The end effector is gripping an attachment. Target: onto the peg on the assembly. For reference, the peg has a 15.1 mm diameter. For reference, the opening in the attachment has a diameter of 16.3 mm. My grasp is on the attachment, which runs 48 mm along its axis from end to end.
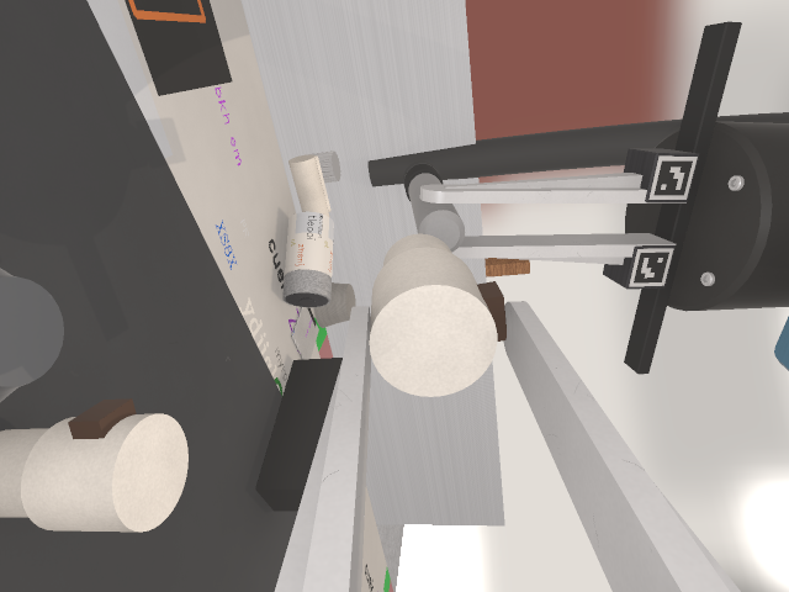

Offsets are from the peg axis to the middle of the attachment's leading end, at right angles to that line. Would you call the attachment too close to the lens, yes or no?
No
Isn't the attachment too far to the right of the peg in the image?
No
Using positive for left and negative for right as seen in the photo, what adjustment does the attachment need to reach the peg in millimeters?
-10.1 mm
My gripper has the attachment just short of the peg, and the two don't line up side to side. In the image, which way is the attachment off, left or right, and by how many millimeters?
Left, 10.1 mm
